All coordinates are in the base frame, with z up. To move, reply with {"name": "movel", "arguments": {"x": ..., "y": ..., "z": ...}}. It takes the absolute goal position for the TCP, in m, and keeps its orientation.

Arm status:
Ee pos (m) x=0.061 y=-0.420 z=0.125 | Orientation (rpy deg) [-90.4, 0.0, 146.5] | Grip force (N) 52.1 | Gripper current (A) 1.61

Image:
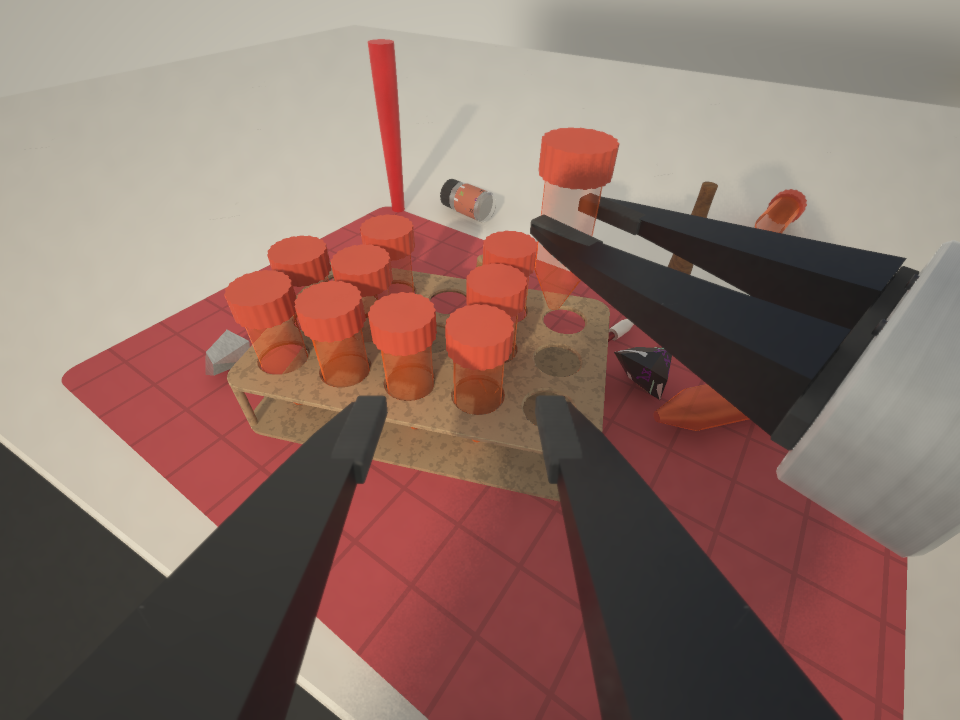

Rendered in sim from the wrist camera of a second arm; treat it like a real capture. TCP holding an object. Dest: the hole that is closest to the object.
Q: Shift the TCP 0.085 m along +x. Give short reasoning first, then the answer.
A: Now at x=0.061 y=-0.420 z=0.125
Move by x=0.085 y=0.000 z=0.000
x: 0.061 + 0.085 = 0.146
y: -0.420 + 0.000 = -0.420
z: 0.125 + 0.000 = 0.125
So: {"name": "movel", "arguments": {"x": 0.146, "y": -0.420, "z": 0.125}}
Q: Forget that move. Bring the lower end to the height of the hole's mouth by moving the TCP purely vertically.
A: {"name": "movel", "arguments": {"x": 0.061, "y": -0.420, "z": 0.092}}
